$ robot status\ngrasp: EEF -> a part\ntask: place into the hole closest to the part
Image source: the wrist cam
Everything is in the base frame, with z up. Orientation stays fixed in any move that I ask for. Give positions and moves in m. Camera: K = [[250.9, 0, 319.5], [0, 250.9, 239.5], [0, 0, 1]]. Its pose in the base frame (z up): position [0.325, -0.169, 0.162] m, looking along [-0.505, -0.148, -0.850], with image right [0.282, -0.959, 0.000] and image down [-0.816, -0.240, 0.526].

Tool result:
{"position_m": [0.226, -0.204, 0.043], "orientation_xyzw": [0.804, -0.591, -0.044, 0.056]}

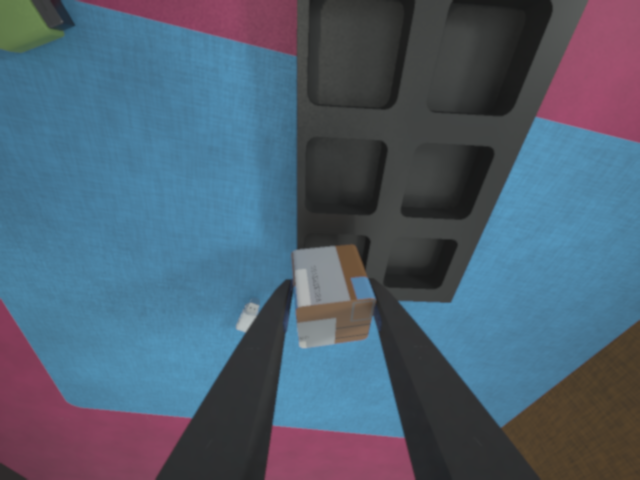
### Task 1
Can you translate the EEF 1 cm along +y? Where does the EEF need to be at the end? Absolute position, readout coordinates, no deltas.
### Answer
[0.226, -0.194, 0.043]
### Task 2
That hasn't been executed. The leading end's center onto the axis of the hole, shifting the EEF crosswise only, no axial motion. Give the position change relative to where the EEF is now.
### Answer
[0.000, -0.009, 0.000]
